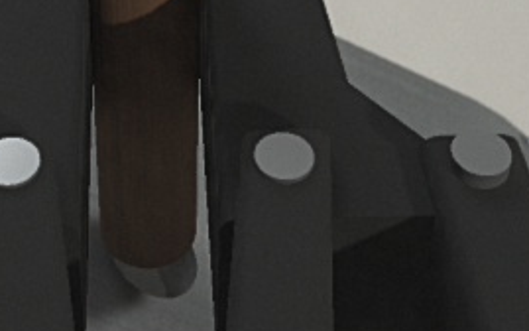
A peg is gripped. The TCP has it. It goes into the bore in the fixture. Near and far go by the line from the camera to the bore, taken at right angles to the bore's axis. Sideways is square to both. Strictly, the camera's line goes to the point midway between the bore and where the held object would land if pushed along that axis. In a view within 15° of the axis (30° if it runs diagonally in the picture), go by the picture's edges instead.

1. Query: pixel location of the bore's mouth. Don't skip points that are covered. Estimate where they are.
[153, 252]
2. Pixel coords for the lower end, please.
[148, 233]
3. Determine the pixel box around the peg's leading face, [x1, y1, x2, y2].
[110, 203, 186, 266]
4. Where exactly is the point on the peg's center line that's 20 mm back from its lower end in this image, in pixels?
[146, 110]
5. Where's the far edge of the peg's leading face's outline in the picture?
[166, 206]
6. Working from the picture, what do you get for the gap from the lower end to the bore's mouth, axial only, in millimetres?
2.1 mm
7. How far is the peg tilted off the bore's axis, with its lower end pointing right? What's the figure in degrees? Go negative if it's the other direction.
+24
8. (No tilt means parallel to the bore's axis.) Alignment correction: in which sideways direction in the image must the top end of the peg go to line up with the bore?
Right
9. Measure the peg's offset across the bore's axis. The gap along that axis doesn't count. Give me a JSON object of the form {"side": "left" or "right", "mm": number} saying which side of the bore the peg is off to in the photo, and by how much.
{"side": "left", "mm": 1.7}
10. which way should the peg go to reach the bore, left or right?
right
